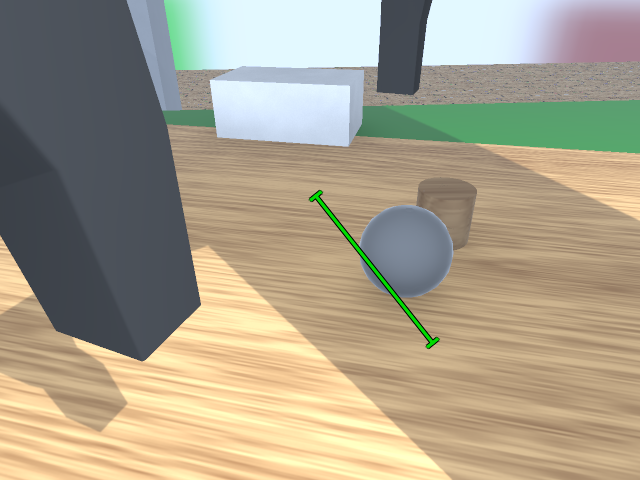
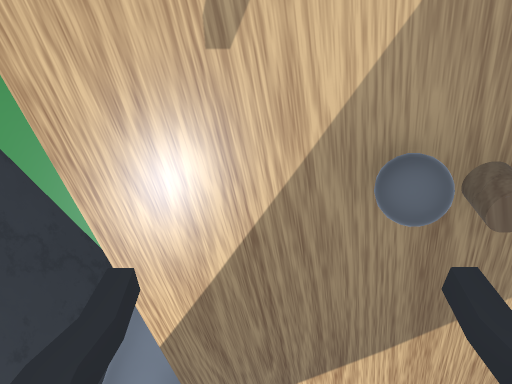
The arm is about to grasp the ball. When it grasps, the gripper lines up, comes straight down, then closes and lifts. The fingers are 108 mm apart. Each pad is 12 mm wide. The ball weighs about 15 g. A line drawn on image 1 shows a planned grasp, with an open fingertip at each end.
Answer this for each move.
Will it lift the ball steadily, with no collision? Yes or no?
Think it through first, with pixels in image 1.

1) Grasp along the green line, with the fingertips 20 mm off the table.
Open fingertips: [315, 195] and [432, 342]
Way in: clear.
The fingers overlap it by 12 mm from their tips.
They meet a corner or a slope.
That's too steep for friction to hold.
Answer: No
